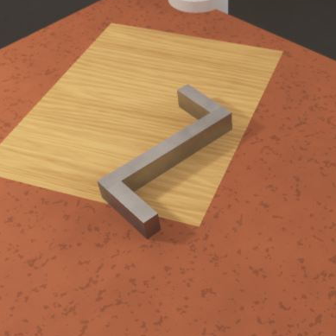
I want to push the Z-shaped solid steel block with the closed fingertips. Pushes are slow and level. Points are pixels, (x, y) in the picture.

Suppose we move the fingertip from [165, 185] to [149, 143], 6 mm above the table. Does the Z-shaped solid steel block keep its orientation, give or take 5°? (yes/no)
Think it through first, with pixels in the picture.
In the picture, it goes mostly up.
The center of mass is at [169, 153]. Projected to the push's height, it's at [170, 157].
The push's line passes left of the center of mass.
Pushing up, left of the center of mass, turns it clockwise.
Answer: no
